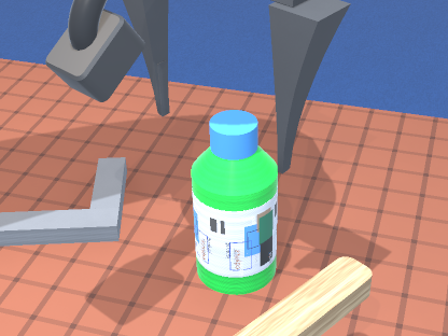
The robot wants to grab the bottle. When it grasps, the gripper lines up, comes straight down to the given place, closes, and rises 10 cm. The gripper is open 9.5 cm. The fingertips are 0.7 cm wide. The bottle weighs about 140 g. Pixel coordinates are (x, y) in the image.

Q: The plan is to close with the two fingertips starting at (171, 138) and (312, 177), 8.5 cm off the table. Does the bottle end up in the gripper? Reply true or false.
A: true
